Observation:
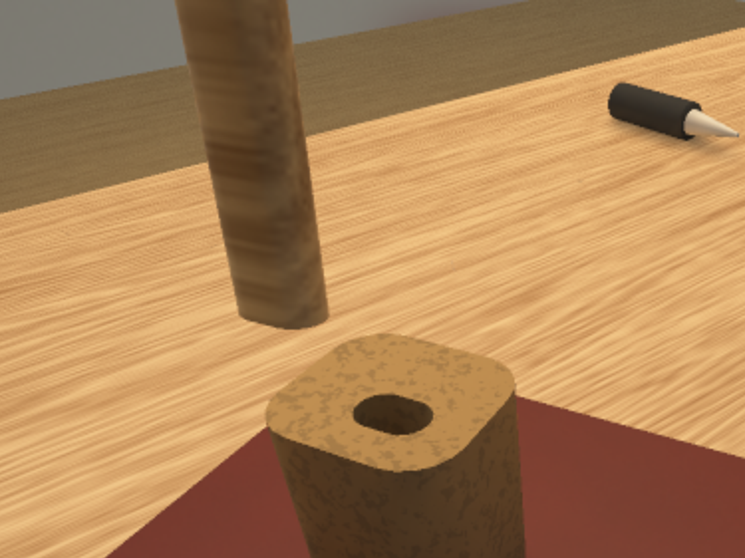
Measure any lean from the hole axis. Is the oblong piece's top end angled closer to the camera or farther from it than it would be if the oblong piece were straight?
It's angled farther from the camera.

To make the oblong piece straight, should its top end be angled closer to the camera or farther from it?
It should be angled closer to the camera.

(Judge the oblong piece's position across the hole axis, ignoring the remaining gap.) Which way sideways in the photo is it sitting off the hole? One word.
left

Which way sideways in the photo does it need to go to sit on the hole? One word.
right

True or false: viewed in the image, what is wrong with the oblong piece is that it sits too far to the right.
False

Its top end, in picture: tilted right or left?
right

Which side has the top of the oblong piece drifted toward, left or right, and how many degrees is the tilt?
Right, 5.2°

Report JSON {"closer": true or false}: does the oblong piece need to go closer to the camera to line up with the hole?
{"closer": false}

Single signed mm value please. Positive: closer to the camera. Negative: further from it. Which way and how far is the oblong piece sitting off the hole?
6.6
